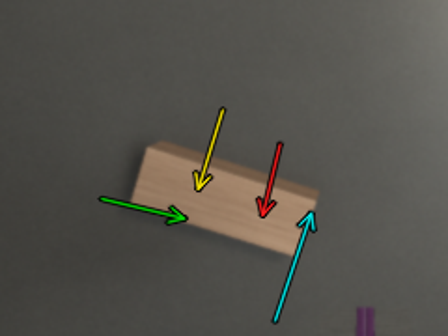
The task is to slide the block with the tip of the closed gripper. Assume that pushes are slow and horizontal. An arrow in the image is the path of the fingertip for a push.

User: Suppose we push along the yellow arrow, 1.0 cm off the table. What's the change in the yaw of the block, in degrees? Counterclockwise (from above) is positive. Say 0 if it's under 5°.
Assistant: 28
